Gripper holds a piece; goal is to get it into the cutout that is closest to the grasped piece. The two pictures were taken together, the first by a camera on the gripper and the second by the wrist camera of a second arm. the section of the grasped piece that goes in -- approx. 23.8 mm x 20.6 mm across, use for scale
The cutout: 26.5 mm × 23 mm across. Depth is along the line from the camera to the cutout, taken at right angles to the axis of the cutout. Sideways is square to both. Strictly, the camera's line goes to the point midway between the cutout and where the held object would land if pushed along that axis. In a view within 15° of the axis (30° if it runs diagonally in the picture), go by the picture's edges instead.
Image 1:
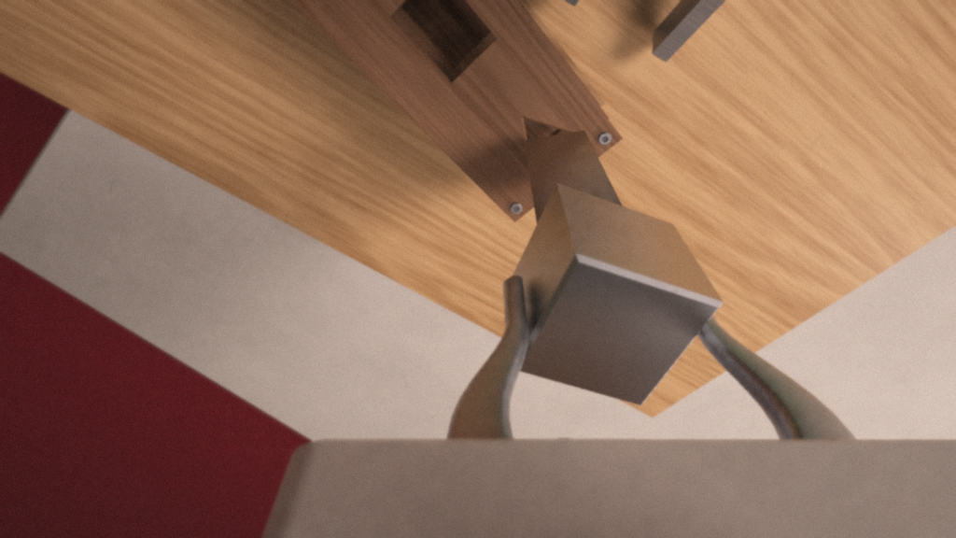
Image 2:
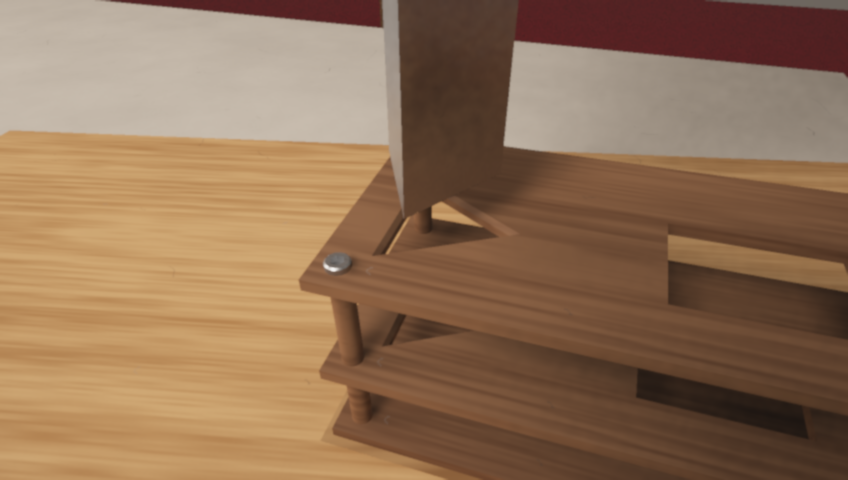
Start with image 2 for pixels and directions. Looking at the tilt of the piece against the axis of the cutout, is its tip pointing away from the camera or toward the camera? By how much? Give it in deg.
1 deg away
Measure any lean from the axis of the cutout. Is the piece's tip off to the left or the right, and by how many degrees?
The left, 2°
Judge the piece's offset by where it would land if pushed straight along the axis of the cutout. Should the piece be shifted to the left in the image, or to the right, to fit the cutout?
It should be shifted to the right.
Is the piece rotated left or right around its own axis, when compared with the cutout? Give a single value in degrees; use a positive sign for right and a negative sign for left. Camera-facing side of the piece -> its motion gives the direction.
+28
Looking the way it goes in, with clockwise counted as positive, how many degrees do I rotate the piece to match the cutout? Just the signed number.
+28
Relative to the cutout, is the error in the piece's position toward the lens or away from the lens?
Toward the lens
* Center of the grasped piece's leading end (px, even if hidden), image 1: (555, 151)
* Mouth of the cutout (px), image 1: (547, 145)
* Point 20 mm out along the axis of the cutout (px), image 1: (552, 164)
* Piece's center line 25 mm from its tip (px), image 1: (562, 175)
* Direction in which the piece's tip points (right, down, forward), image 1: [0.03, -0.54, 0.84]
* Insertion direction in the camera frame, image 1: [0.01, -0.55, 0.83]
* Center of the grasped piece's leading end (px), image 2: (431, 183)
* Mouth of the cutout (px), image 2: (437, 219)
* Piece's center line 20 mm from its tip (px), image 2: (432, 85)
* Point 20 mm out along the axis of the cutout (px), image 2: (436, 133)
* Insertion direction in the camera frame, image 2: [0.03, 0.78, 0.62]
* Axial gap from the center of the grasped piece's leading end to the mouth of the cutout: 10.4 mm
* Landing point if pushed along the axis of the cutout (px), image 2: (432, 226)
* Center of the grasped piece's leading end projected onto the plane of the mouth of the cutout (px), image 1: (552, 141)
